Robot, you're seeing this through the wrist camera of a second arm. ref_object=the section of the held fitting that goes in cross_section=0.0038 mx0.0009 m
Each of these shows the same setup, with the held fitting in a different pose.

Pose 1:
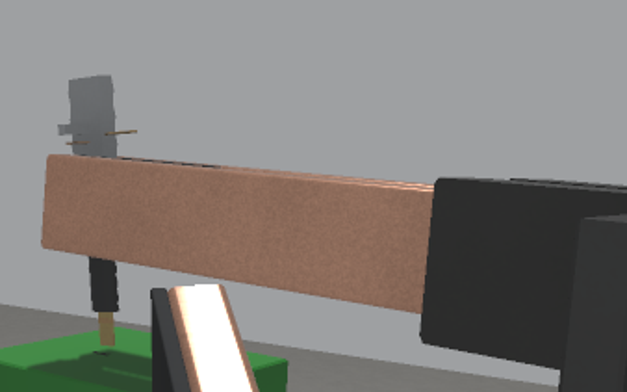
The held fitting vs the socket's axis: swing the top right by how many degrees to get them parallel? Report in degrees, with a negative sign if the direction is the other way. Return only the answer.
6
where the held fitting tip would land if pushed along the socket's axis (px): (107, 354)

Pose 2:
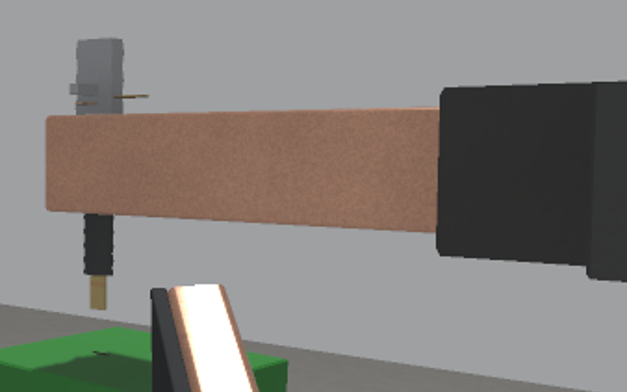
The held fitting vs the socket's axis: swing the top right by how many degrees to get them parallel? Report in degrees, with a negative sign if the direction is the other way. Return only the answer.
2
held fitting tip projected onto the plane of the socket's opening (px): (96, 354)

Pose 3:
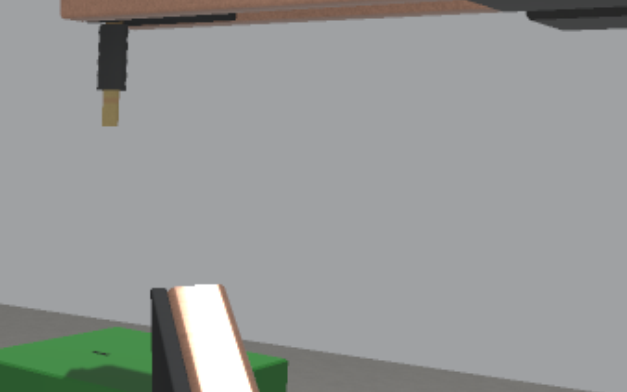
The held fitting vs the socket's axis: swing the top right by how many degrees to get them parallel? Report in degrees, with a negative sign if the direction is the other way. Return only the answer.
0
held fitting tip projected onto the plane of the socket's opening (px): (101, 353)

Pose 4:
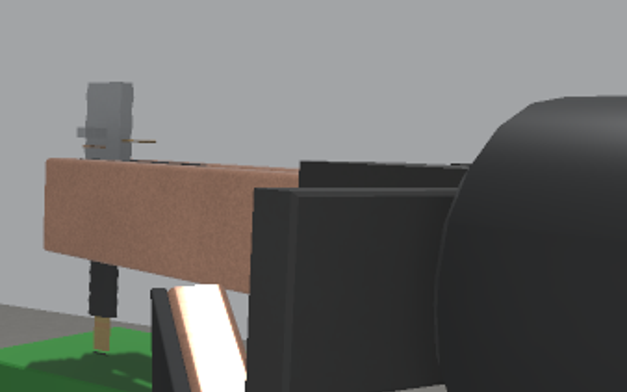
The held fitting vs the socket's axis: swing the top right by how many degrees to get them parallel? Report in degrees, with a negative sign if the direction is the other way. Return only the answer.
0
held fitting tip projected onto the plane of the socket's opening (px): (101, 353)

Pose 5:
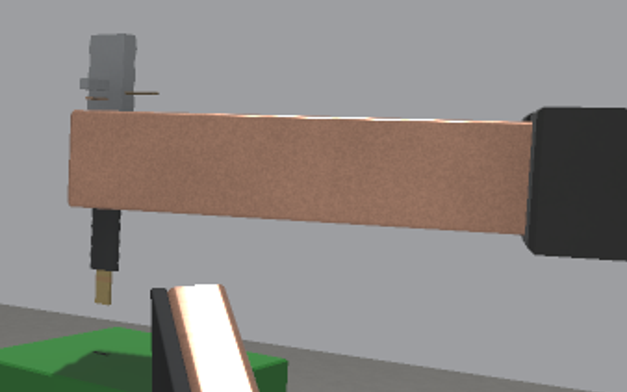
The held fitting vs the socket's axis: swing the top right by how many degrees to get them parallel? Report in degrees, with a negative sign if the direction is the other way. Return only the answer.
0
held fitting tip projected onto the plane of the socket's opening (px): (100, 353)

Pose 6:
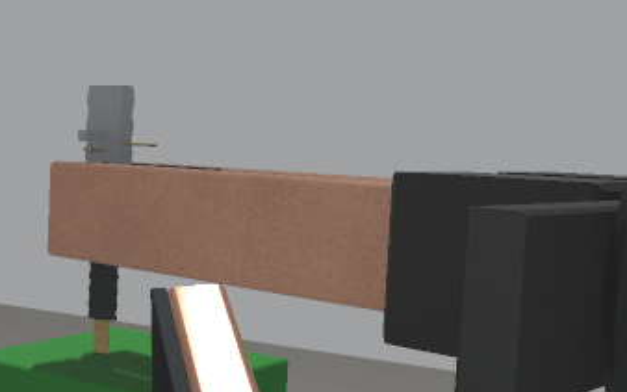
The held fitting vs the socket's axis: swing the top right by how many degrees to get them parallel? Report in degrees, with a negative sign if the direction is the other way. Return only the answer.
0
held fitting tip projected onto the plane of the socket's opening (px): (100, 353)

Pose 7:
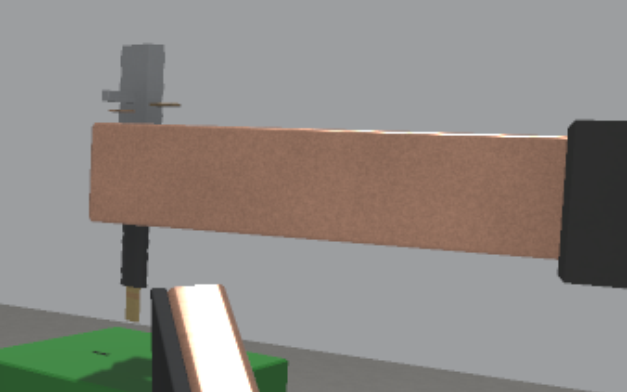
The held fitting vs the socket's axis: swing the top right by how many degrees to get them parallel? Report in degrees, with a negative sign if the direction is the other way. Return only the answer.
0
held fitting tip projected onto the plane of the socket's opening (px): (130, 360)

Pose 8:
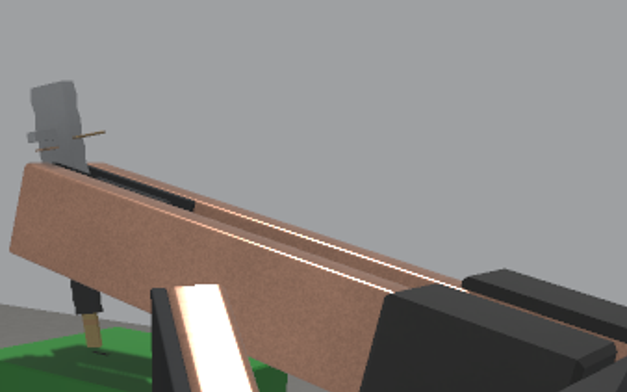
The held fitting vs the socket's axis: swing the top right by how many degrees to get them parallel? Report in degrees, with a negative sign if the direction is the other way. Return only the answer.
12
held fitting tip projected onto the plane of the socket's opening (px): (94, 352)
